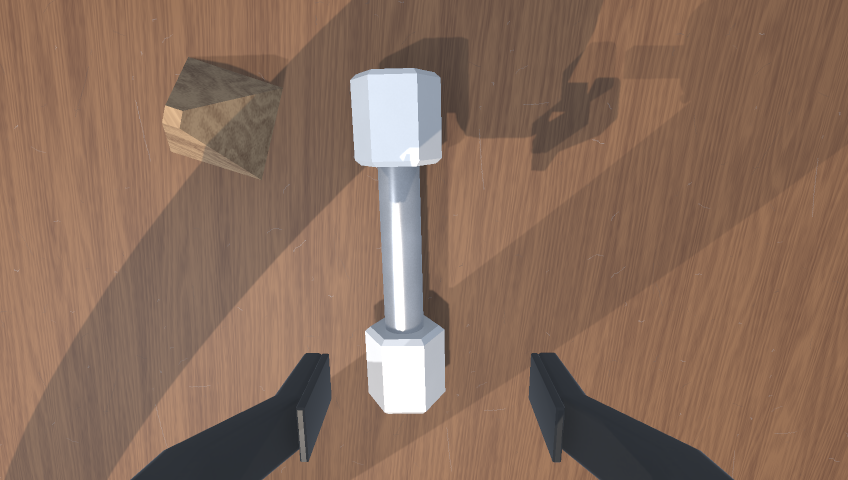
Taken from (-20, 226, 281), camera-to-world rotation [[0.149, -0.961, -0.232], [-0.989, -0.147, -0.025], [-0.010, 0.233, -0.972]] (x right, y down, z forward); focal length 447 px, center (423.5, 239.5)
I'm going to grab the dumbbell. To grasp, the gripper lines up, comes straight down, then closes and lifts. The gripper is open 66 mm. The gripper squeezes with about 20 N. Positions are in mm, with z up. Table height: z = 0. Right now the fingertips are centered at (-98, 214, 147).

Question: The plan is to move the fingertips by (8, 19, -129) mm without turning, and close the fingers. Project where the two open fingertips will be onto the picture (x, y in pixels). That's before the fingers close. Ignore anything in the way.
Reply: (345, 247) and (454, 246)

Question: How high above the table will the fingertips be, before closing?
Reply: 19 mm

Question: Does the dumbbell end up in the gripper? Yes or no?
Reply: Yes

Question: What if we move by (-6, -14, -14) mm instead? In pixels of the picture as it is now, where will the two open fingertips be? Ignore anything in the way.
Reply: (374, 376) and (554, 376)

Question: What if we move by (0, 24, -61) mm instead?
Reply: (306, 298) and (448, 298)

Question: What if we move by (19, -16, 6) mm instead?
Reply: (383, 339) and (596, 339)

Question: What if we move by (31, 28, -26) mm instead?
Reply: (279, 253) and (457, 253)

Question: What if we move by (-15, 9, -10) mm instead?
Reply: (306, 394) and (489, 394)

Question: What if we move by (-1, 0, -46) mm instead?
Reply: (352, 322) and (505, 321)

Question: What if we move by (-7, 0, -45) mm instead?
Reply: (351, 334) and (503, 334)
